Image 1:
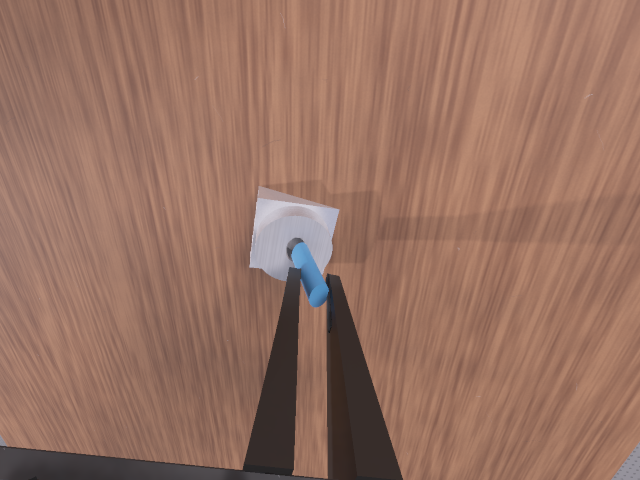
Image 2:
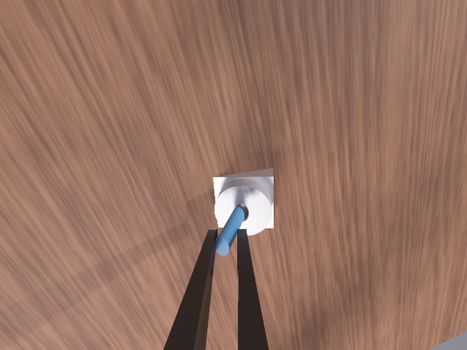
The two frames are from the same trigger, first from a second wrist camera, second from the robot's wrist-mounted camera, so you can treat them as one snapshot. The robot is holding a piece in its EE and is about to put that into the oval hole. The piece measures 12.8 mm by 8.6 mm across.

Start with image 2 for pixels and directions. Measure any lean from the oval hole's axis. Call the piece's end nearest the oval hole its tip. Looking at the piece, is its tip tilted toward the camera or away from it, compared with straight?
toward
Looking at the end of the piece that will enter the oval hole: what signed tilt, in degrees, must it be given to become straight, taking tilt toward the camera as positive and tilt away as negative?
-2°
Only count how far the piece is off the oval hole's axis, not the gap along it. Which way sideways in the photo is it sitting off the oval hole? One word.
left
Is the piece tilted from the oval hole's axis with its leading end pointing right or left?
right
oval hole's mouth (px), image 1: (296, 249)
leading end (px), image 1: (299, 253)
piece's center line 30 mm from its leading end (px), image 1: (316, 290)
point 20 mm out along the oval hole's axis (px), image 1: (298, 272)
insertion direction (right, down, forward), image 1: [-0.12, -0.50, 0.86]
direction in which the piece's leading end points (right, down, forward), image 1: [-0.29, -0.51, 0.81]
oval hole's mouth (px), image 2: (241, 212)
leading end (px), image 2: (238, 215)
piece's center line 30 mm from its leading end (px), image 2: (224, 242)
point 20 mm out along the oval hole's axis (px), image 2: (238, 229)
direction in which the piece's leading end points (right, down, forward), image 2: [0.30, -0.38, 0.88]
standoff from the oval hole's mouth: 3.0 mm
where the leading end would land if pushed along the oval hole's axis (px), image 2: (239, 212)
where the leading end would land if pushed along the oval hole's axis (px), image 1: (299, 250)
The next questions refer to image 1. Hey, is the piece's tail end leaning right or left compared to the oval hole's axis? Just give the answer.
right
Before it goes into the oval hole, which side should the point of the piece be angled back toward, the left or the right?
It should be angled back toward the right.
